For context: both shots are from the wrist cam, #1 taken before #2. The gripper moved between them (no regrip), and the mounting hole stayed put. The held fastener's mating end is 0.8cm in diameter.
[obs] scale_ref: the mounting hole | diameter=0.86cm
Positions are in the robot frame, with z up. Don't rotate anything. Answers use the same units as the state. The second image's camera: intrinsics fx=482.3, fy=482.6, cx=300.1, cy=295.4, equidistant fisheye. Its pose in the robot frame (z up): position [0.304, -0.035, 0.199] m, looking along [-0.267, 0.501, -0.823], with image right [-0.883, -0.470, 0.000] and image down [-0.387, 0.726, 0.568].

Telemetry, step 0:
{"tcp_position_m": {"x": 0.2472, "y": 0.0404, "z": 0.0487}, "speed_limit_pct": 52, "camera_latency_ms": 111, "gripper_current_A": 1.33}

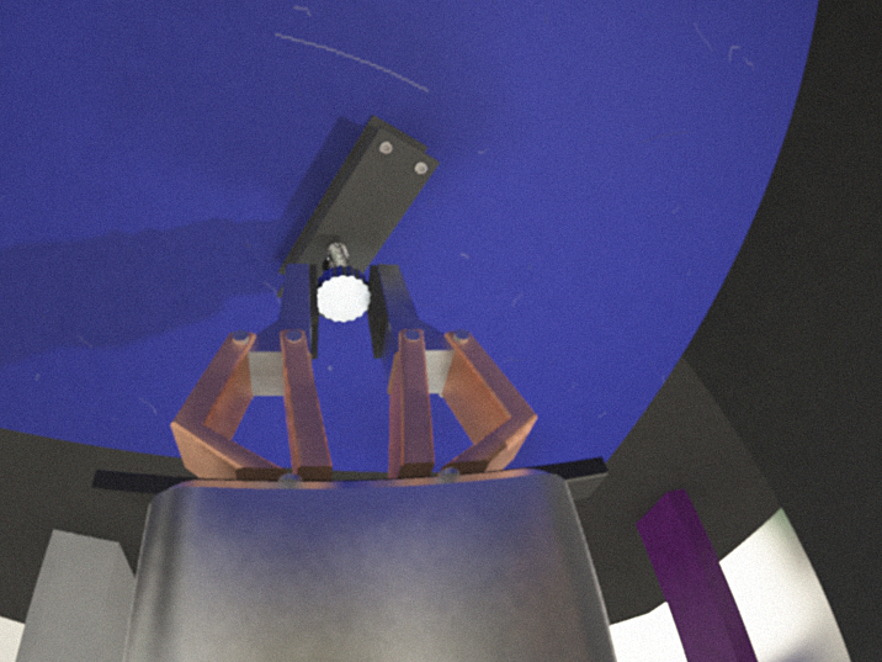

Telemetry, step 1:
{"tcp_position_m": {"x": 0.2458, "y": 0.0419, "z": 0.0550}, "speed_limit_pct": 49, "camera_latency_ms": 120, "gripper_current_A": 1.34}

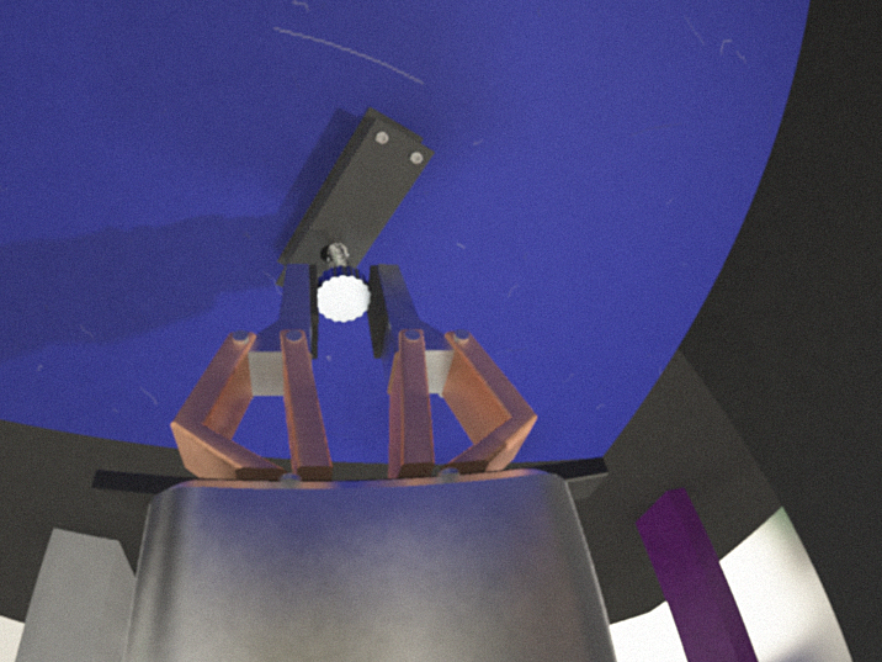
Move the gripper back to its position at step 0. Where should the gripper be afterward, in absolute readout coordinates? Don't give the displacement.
{"x": 0.2472, "y": 0.0404, "z": 0.0487}
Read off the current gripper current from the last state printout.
1.34 A
